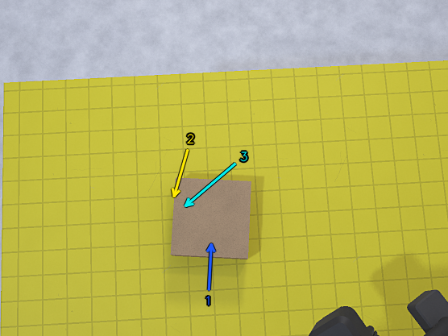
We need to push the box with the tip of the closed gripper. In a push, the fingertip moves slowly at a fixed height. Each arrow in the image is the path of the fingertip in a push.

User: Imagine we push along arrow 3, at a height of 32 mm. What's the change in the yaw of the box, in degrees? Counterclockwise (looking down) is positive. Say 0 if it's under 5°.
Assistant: 32
